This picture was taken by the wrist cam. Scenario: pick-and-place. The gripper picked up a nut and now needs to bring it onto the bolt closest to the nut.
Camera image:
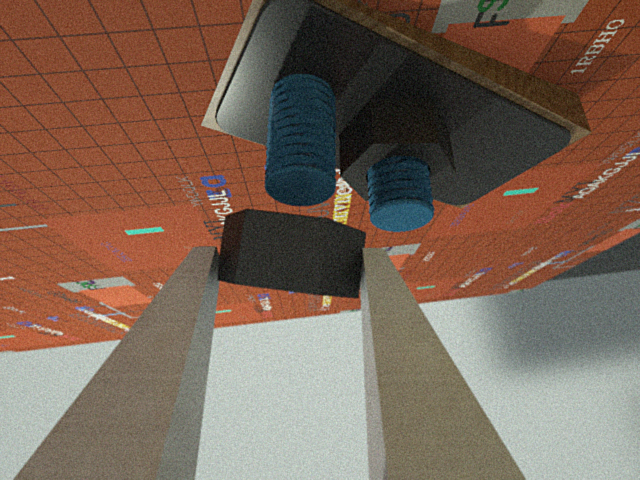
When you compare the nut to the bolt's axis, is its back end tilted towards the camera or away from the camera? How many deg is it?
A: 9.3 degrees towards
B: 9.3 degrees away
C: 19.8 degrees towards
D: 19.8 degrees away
D
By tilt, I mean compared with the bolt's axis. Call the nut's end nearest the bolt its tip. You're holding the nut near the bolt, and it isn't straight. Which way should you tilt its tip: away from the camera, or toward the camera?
away
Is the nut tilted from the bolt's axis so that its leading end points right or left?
right
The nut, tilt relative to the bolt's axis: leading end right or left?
right
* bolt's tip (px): [300, 189]
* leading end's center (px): [295, 223]
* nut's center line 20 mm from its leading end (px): [286, 287]
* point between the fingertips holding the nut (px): [290, 255]
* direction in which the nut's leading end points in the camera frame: [0.13, -0.99, 0.10]
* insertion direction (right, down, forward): [0.00, -0.90, 0.43]
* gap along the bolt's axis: 12.2 mm
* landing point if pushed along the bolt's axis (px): [296, 189]
